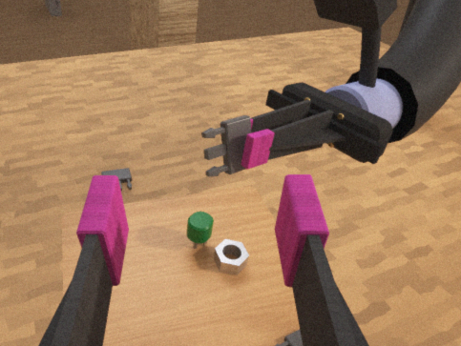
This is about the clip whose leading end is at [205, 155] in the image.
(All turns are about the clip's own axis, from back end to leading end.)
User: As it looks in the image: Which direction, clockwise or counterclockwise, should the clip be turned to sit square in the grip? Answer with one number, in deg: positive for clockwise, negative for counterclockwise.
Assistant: 18
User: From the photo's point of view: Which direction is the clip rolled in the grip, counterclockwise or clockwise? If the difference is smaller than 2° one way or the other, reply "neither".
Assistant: counterclockwise
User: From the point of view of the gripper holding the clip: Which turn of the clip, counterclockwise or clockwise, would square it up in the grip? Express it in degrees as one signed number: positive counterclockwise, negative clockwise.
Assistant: 18
